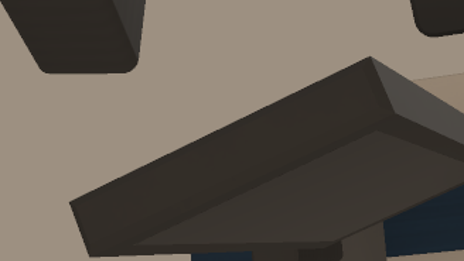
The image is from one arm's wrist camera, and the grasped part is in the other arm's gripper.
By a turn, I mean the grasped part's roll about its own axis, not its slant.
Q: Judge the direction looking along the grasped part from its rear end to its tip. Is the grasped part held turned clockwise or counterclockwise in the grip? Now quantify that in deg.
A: 18° clockwise
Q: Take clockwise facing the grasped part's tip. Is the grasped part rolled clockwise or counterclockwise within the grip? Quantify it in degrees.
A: 18° counterclockwise
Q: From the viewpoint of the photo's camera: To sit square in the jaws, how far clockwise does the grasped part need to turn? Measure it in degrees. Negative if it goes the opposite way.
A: 18
